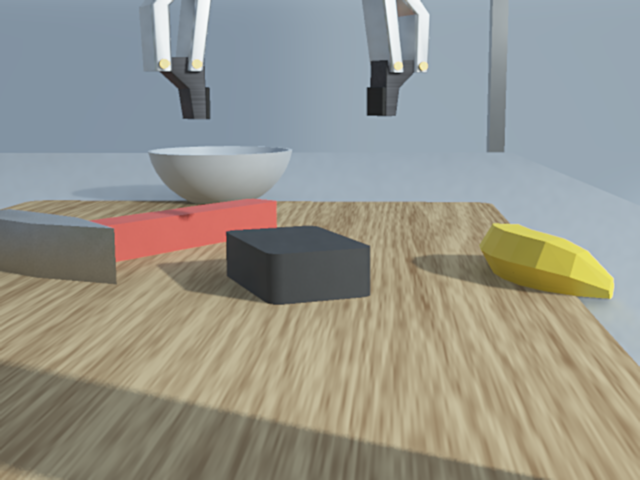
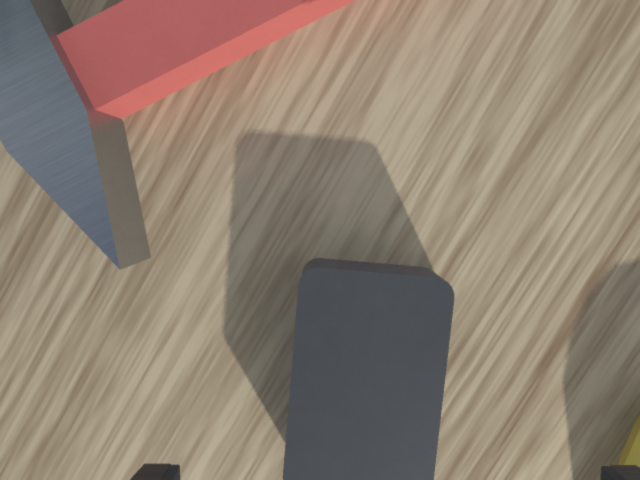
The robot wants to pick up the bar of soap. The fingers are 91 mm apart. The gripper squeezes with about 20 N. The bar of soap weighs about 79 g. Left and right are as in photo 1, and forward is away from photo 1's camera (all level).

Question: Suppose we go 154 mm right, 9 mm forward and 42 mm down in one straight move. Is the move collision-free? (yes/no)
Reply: yes
